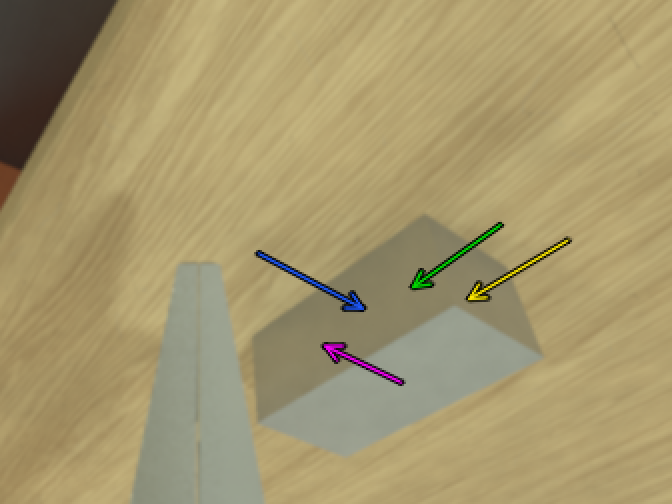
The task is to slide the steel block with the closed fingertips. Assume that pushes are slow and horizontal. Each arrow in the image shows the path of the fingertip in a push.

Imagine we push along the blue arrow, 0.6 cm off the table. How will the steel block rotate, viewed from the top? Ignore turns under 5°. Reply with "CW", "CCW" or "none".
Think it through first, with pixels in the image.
The push goes from (258, 253) to (362, 308).
In the image, it goes mostly right.
The center of mass is at (381, 345). Projected to the push's height, it's at (375, 315).
The push's line passes through the center of mass.
Pushing right, through the center of mass, slides it with almost no turn.
Answer: none
